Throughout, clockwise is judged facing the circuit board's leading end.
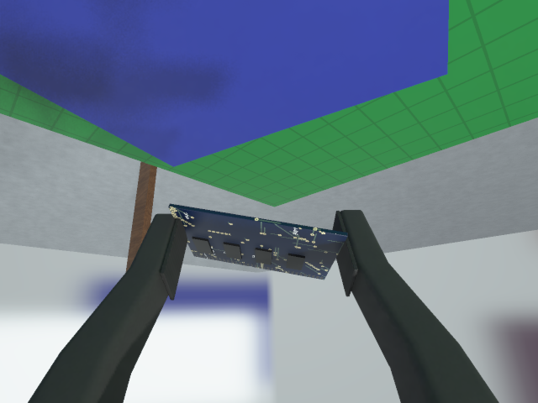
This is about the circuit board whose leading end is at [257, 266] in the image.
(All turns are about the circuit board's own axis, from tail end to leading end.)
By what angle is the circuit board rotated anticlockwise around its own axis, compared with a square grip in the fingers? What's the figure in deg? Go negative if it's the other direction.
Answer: 12
